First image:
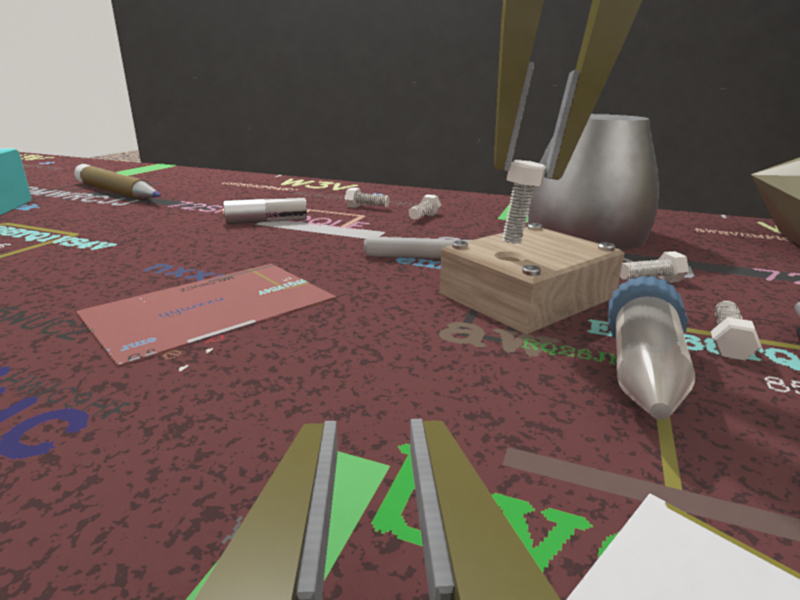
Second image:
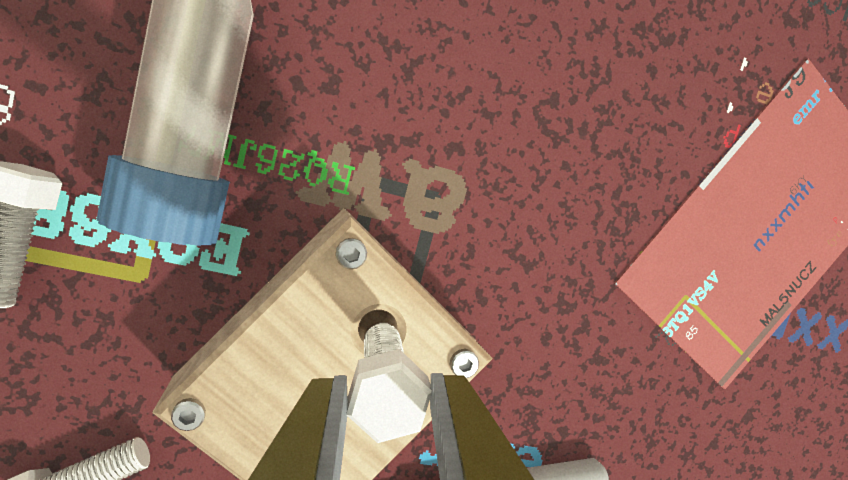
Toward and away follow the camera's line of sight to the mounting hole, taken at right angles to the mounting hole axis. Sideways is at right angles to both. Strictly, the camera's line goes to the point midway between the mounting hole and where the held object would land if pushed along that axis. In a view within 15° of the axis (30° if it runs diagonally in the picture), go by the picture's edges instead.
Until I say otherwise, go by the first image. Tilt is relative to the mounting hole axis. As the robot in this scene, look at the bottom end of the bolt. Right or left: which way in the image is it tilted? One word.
left
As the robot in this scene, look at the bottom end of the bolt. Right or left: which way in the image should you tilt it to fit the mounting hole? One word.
right
